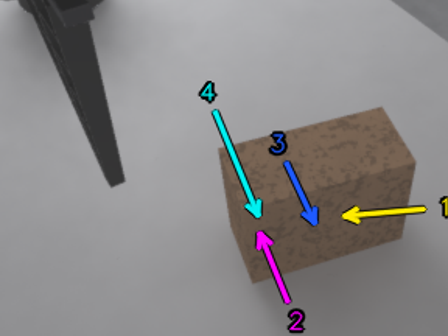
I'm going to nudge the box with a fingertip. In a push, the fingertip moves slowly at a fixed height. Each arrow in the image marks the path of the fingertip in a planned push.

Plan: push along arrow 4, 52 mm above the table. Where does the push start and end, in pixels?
From (215, 112) to (257, 214)

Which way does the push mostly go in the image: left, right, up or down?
down

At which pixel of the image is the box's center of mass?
(316, 196)

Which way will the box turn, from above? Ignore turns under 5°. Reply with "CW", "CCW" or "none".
CCW
